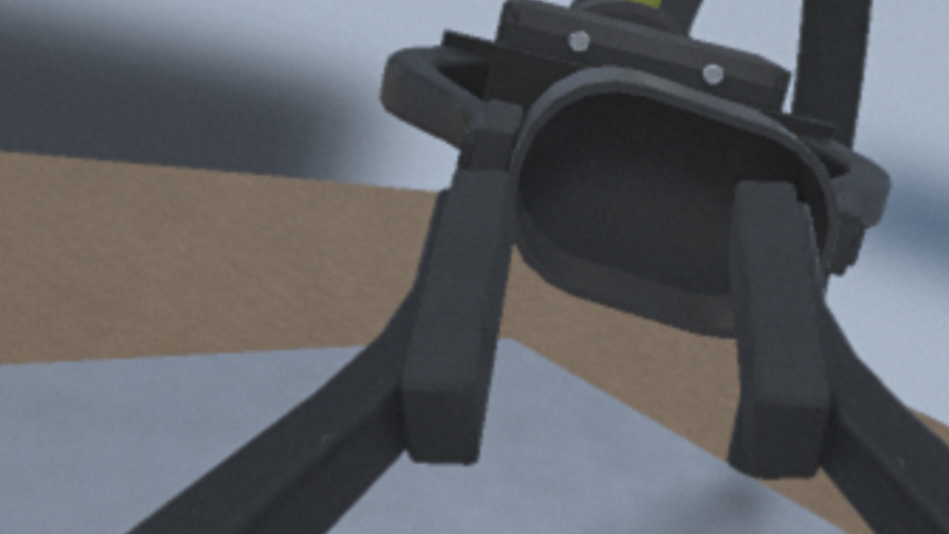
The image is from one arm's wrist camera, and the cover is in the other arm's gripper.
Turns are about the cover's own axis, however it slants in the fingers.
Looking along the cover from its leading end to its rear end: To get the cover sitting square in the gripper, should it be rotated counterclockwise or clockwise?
counterclockwise
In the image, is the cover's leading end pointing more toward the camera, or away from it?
toward
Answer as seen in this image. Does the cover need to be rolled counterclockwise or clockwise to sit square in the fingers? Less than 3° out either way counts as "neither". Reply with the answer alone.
counterclockwise
